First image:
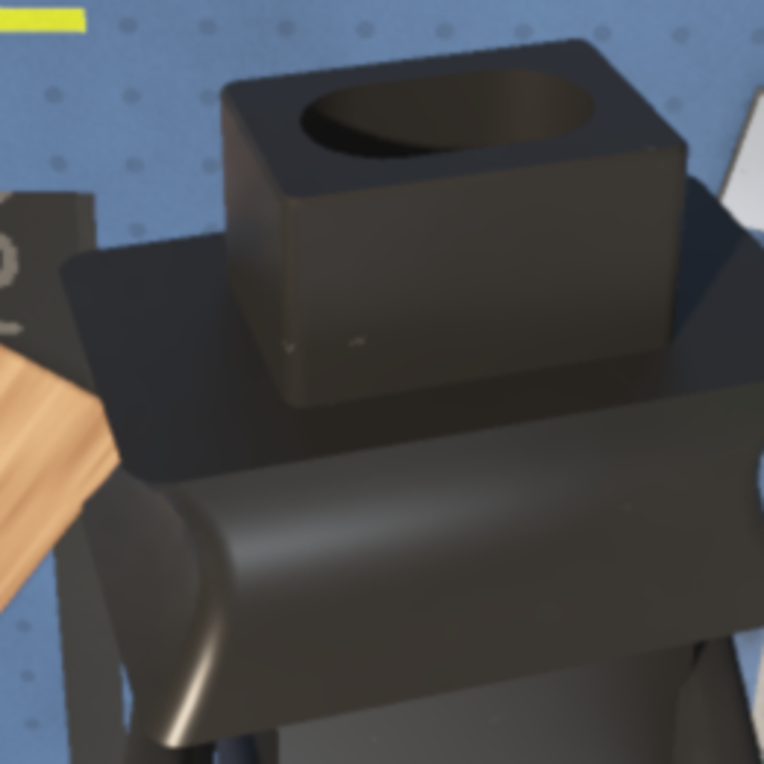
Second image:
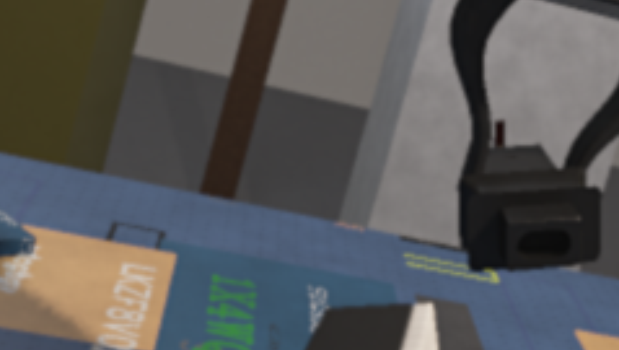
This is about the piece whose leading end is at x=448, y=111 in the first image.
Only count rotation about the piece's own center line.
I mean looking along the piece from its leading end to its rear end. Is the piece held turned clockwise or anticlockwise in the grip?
Anticlockwise
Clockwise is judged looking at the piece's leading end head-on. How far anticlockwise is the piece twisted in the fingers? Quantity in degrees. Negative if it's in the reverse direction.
16
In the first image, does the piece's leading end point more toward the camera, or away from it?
Toward
